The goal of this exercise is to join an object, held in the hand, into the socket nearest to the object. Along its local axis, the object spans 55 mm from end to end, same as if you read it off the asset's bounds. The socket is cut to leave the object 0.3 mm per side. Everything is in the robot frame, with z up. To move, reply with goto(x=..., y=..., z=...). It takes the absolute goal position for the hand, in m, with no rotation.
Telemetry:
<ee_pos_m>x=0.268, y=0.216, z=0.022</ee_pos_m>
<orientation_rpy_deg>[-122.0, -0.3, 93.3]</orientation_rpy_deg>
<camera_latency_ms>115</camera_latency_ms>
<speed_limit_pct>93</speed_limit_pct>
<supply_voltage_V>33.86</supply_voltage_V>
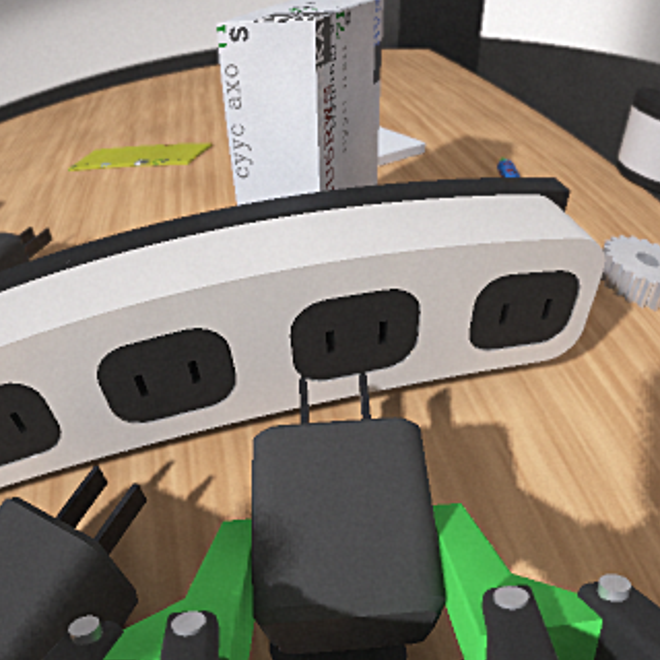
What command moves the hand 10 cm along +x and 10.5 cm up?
goto(x=0.368, y=0.216, z=0.127)
